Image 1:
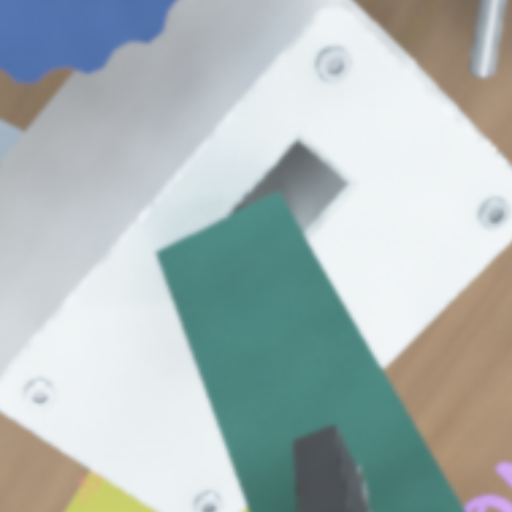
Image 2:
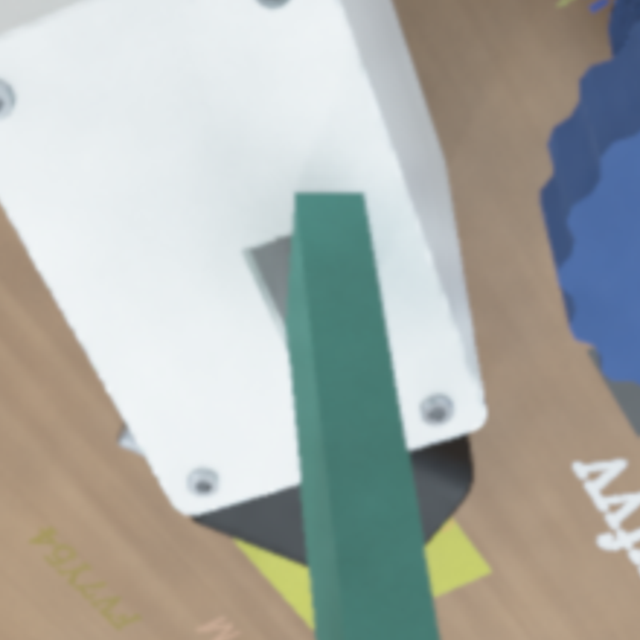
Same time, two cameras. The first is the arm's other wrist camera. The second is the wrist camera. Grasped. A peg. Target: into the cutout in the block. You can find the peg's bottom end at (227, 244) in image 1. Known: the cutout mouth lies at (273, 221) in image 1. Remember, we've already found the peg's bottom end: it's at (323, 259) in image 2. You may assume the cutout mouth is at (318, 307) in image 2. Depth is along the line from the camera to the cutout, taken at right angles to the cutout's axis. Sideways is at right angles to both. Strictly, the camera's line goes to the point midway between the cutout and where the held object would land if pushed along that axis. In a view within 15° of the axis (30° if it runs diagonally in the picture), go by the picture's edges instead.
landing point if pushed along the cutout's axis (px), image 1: (227, 243)
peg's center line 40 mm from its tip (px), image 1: (296, 393)
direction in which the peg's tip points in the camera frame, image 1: [-0.17, -0.55, 0.82]
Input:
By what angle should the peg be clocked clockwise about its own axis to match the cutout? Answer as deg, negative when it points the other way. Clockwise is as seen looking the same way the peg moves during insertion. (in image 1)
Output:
-24
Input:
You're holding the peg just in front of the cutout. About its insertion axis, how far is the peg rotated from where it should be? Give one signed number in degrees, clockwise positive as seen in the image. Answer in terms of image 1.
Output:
+24°
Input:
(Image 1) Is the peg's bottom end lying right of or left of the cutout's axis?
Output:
left
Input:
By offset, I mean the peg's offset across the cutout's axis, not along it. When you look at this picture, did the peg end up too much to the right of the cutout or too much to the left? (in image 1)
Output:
left
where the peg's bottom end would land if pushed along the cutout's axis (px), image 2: (323, 258)
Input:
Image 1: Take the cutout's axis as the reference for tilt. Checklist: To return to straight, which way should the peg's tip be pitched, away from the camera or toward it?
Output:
The tip should be pitched 2° toward the camera.
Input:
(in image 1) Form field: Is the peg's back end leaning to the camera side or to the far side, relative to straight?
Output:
The back end leans 2° to the camera side.
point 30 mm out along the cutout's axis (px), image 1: (334, 331)
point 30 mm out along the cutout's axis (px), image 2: (327, 473)
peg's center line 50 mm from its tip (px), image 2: (361, 558)
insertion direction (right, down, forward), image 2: [0.02, -0.74, 0.67]
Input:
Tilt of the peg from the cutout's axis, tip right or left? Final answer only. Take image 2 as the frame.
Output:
left
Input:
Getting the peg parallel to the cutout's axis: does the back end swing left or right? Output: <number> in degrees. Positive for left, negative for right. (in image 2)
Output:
2
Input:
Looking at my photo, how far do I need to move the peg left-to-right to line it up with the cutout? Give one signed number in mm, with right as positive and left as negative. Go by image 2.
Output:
-0.9 mm
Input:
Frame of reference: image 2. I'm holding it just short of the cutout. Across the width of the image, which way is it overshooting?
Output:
To the right.
